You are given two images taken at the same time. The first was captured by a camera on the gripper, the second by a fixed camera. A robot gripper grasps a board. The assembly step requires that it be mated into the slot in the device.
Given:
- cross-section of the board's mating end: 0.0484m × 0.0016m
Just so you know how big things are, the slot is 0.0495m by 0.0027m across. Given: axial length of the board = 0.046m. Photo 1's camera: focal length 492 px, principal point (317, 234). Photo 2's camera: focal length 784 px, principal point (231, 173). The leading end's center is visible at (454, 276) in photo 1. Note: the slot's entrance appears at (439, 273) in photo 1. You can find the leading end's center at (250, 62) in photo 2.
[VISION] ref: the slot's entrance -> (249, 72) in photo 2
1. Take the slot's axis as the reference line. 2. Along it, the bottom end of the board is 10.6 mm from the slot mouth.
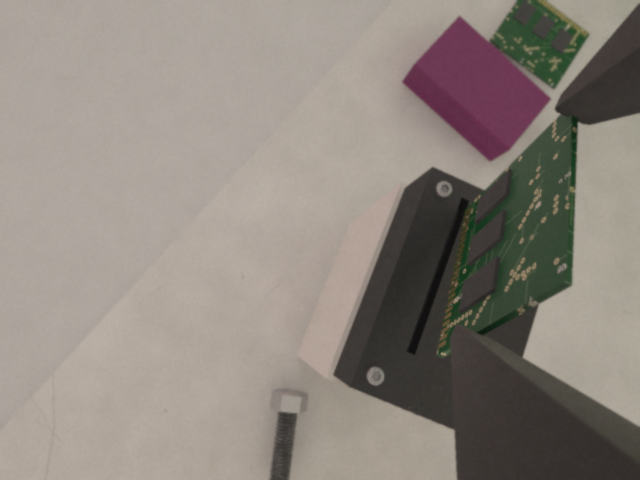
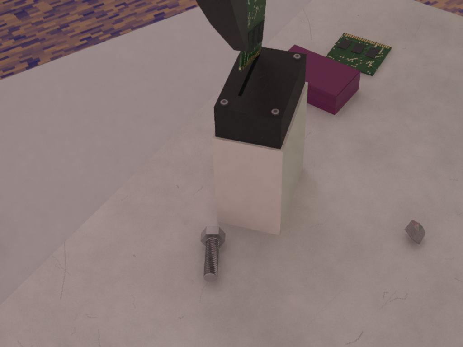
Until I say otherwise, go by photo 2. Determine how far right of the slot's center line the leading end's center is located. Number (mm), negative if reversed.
0
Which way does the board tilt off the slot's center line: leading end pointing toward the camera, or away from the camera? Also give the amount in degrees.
21° toward
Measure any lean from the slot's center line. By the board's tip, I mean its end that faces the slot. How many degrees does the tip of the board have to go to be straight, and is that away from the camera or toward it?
21°, away from the camera
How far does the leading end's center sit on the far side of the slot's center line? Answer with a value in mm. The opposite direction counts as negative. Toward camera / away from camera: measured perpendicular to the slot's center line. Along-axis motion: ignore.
-2
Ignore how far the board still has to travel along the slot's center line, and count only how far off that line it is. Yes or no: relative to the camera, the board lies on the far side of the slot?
No
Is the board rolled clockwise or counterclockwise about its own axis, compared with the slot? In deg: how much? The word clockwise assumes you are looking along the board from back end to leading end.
1° clockwise
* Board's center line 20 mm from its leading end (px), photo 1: (496, 242)
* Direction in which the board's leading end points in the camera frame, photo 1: [-0.27, 0.48, 0.83]
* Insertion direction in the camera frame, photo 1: [-0.15, 0.15, 0.98]
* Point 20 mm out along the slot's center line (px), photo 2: (249, 49)
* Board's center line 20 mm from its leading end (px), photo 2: (252, 32)
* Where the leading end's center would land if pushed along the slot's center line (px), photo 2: (250, 74)
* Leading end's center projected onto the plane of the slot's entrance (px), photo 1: (439, 278)
